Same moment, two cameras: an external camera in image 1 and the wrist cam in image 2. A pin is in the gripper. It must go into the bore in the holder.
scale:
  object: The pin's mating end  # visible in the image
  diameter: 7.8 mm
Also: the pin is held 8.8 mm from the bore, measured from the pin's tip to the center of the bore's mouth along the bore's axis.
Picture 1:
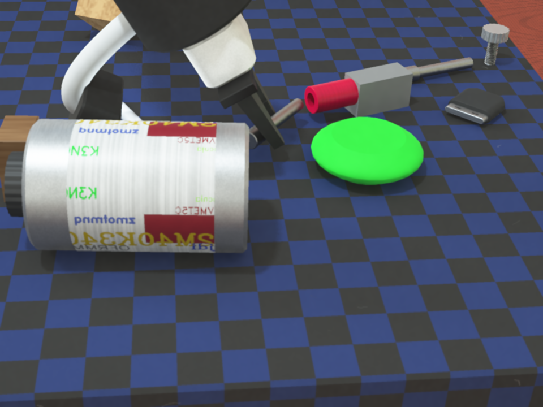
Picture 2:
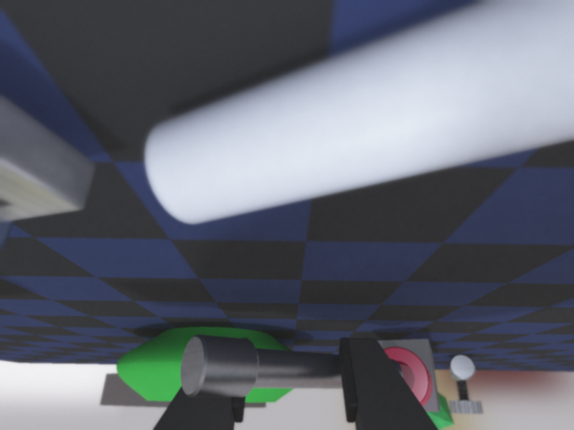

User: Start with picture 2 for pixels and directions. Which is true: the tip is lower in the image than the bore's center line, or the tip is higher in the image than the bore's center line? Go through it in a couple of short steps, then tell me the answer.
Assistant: Tip at (392, 373), bore at (397, 377)
Gap along the axis ≈ 8.8 mm
Pushed straight in, it lands at (396, 375)
Its miss has a component of 2.3 px toward the top of the picture
Scale that way ≈ 3.67 px/mm
Offset = 2.3 / 3.67 = 0.6 mm
Final answer: higher
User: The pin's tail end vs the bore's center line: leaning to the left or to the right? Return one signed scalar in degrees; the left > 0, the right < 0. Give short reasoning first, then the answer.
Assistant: Tip at (392, 373)
50 mm back along its center line: (235, 366)
If it were straight, that would be at (355, 355)
The difference has a component of 133.5 px to the left
At about 5.06 px/mm, that's 133.5 / 5.06 = 26.4 mm
Its tail end leans asin(26.4 / 50) = 32° that way, so its tip points to the right
Final answer: 32
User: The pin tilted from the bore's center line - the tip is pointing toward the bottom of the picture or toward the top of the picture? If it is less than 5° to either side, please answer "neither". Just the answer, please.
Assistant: neither
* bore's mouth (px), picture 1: (310, 100)
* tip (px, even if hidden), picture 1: (298, 103)
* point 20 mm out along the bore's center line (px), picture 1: (283, 106)
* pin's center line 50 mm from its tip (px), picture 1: (257, 134)
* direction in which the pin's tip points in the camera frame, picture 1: [0.52, -0.45, 0.73]
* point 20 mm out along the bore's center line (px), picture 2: (388, 373)
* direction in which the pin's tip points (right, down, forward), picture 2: [0.80, 0.25, 0.55]
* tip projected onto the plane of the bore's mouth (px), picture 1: (310, 101)
